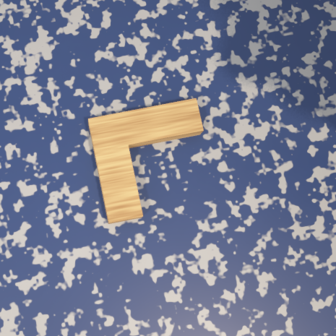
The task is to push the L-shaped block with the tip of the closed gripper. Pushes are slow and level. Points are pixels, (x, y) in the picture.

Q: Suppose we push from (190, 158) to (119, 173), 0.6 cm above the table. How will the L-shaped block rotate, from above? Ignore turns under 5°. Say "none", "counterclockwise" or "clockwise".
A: clockwise

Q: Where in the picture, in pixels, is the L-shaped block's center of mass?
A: (134, 149)

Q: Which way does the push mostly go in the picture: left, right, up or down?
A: left
